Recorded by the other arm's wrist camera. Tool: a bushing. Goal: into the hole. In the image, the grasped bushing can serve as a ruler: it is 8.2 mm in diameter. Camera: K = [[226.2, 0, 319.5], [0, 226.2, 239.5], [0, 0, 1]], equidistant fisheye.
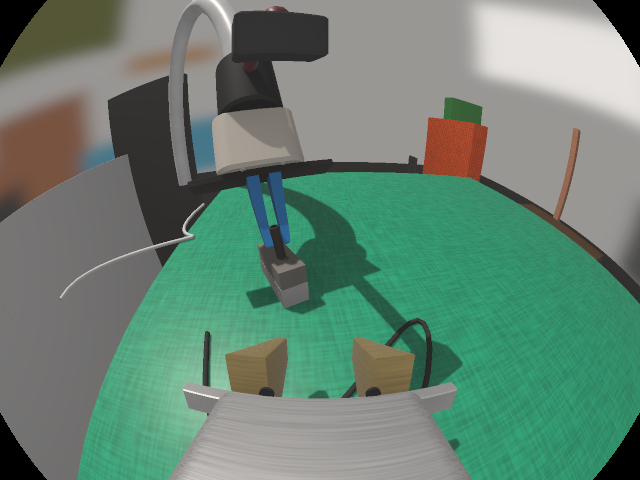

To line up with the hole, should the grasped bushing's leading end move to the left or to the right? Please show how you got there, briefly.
Tip at (281, 256), hole at (284, 258)
Gap along the axis ≈ 2.6 mm
Pushed straight in, it lands at (281, 259)
Its miss has a component of 2.4 px to the left
Scale that way ≈ 1.16 px/mm
Offset = 2.4 / 1.16 = 2.1 mm
So: right
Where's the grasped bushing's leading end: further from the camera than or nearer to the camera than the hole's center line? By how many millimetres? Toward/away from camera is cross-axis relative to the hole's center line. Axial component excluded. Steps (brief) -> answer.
Tip at (281, 256), hole at (284, 258)
Gap along the axis ≈ 2.6 mm
Pushed straight in, it lands at (281, 259)
Its miss has a component of 1.0 px nearer to the camera
Scale that way ≈ 0.58 px/mm
Offset = 1.0 / 0.58 = 1.7 mm
So: 1.7 mm nearer
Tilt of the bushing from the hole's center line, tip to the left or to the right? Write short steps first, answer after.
Tip at (281, 256)
20 mm back along its center line: (276, 236)
If it were straight, that would be at (278, 235)
The difference has a component of 2.3 px to the left
At about 1.22 px/mm, that's 2.3 / 1.22 = 1.9 mm
Its back end leans asin(1.9 / 20) = 5° that way, so its tip points to the right
So: right
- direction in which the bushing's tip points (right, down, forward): [0.14, 0.87, 0.47]
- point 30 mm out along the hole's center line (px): (279, 226)
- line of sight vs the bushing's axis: 60°
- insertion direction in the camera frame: [0.05, 0.90, 0.44]
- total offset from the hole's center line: 2.7 mm
